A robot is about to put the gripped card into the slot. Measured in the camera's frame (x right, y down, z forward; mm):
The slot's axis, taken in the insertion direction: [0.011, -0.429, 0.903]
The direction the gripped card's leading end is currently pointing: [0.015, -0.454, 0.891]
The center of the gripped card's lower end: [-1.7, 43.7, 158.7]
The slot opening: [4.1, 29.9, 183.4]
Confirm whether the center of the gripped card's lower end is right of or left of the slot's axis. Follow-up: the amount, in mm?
5.4 mm left
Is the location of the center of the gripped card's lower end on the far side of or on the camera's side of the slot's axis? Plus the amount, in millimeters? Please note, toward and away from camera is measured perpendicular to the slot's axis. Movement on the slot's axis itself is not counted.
1.9 mm to the far side
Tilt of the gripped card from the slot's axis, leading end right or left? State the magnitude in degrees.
0 degrees
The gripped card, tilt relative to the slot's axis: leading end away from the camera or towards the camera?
Towards
